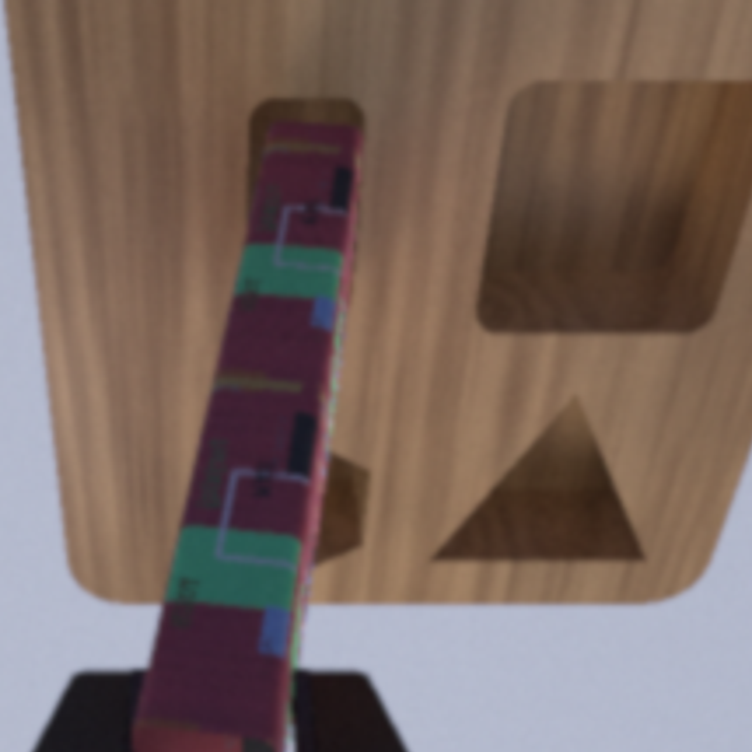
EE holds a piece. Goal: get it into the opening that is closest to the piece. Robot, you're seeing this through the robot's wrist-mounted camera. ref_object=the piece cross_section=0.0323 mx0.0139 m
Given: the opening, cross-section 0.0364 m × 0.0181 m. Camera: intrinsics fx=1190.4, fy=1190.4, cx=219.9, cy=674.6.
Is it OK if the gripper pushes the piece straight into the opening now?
Not yet. Swing the piece's back end 10 degrees right and 9 degrees to the near side, pivoting on its tip. Move the piece 1.5 mm to the far side. Then push it straight in.
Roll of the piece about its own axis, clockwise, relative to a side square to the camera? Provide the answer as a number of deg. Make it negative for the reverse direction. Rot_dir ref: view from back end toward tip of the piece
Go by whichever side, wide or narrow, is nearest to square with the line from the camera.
-6
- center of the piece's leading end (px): [311, 221]
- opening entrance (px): [302, 216]
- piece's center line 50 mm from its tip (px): [272, 442]
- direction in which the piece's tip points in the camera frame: [0.15, -0.81, 0.57]
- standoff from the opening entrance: 5.8 mm
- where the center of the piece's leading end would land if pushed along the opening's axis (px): [309, 206]
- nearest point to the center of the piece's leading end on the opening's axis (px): [304, 232]
